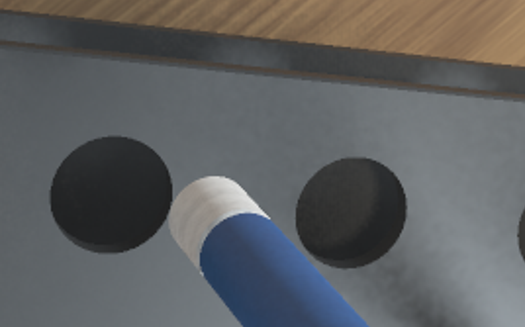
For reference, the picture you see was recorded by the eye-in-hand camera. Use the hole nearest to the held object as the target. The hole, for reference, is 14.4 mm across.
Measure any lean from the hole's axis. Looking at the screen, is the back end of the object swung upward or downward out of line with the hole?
downward

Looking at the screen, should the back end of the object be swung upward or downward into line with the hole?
upward

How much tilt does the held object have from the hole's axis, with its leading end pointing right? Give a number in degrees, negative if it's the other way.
-7

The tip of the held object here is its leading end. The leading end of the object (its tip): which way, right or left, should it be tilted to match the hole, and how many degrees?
Right, 7°

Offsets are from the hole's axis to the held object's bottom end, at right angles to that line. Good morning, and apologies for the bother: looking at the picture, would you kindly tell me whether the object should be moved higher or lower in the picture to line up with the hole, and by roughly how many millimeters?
Lower, by 5.5 mm

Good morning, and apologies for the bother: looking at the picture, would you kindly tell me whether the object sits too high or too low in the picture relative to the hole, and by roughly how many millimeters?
Too high, by 5.5 mm
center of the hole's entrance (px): (112, 195)
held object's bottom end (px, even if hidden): (206, 211)
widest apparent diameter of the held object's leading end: 64 px
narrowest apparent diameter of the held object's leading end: 55 px
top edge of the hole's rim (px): (109, 136)
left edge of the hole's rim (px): (50, 201)
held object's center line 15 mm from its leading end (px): (256, 270)
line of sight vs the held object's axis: 30°
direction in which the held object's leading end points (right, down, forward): [-0.43, -0.33, 0.84]

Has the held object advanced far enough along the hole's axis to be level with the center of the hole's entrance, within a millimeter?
no
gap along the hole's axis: 27.9 mm
